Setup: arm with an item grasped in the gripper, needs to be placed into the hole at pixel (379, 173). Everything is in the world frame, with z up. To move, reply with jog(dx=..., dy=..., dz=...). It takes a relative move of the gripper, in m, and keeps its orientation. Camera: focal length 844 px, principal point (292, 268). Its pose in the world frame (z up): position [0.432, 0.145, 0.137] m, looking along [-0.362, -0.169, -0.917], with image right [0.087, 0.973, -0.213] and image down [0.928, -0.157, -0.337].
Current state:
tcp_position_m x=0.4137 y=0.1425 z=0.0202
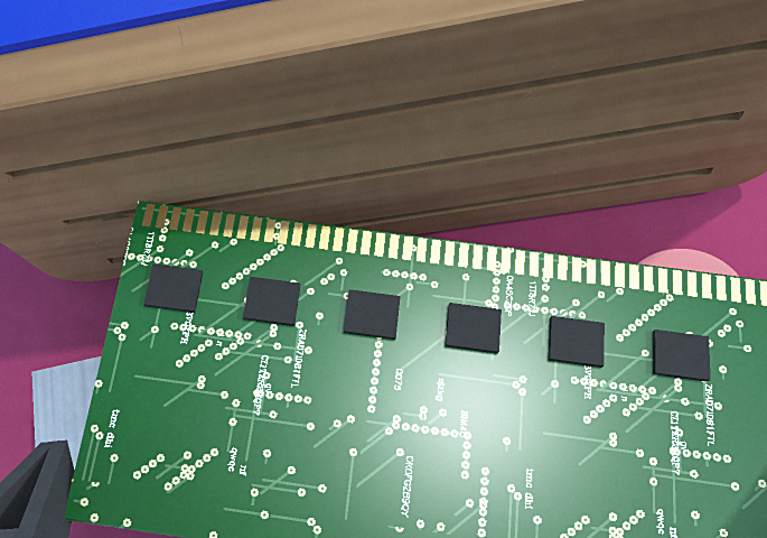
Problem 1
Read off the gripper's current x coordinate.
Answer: 0.4137
